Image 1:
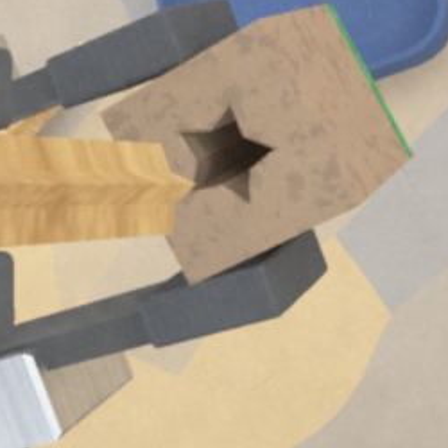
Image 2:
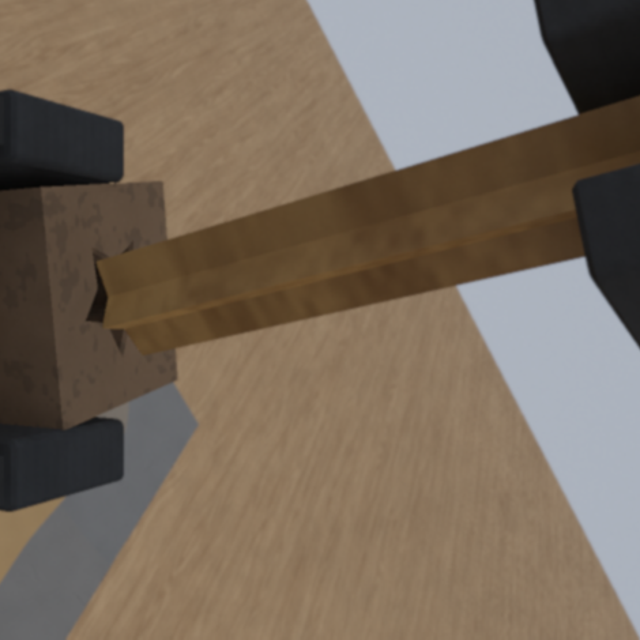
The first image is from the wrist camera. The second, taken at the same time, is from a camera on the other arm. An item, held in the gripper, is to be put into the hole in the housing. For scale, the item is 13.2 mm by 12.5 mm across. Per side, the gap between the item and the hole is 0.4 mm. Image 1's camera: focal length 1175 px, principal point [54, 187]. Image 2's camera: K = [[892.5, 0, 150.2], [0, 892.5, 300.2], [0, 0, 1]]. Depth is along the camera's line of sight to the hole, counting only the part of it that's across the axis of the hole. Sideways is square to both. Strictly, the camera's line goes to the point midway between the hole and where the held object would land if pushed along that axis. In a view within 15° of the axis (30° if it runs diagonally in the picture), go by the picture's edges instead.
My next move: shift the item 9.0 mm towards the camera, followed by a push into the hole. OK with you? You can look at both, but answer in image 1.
Not yet. Swing the item's rear end 12° down in the image, pivoting on its tip. Then make that move, and guide it straight in.
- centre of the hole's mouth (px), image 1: [223, 157]
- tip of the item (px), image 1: [154, 190]
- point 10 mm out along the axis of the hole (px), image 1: [199, 169]
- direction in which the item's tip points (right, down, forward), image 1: [0.55, 0.00, 0.84]
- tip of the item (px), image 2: [125, 301]
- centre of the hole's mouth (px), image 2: [117, 294]
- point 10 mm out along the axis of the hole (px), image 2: [182, 294]
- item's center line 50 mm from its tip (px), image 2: [559, 186]
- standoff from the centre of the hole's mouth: 7.0 mm
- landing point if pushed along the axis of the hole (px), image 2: [78, 302]
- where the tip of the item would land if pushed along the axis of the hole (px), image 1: [172, 181]
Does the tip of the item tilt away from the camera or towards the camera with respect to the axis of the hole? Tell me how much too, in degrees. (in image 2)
away, 2°
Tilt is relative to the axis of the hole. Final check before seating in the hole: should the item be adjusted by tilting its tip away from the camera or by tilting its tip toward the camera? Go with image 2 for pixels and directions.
It should be adjusted by tilting its tip 2° toward the camera.
